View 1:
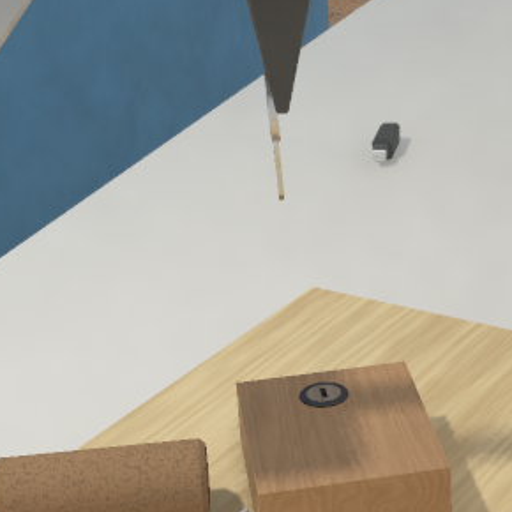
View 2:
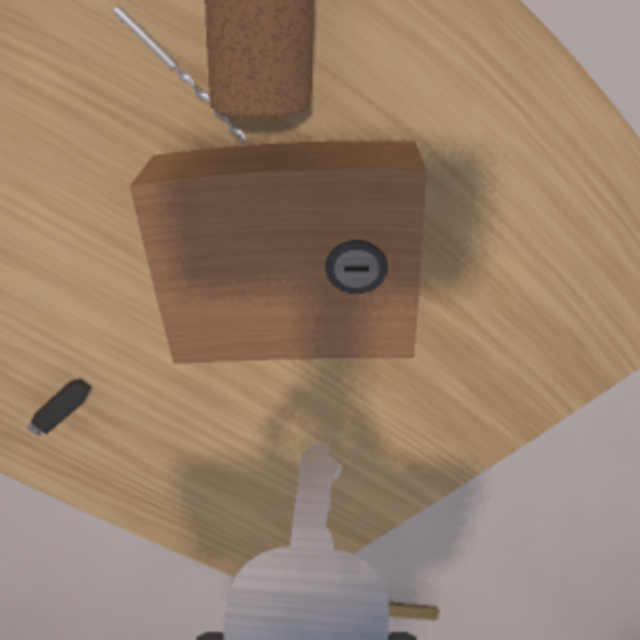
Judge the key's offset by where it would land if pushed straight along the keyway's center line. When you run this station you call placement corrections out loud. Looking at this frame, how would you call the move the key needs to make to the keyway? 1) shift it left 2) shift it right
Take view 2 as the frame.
2
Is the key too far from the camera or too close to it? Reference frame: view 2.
Too close to the camera, by 11.6 mm.
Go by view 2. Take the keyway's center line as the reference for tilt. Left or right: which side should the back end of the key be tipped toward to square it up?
Right
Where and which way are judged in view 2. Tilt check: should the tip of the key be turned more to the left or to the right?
left
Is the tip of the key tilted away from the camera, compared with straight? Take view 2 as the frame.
Yes
